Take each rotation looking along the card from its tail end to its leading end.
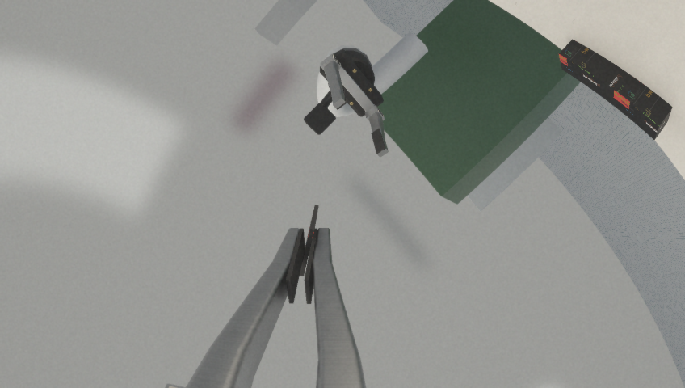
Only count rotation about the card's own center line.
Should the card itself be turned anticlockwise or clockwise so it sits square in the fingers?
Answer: anticlockwise
